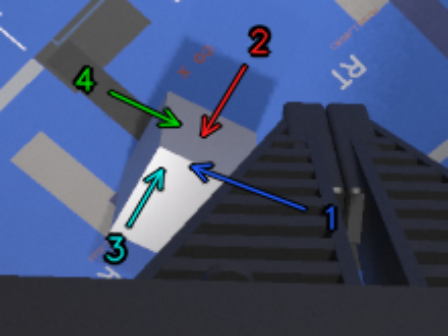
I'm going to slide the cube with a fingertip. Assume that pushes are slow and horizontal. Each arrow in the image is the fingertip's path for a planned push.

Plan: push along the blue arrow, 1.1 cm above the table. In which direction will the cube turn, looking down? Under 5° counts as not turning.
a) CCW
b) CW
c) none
c
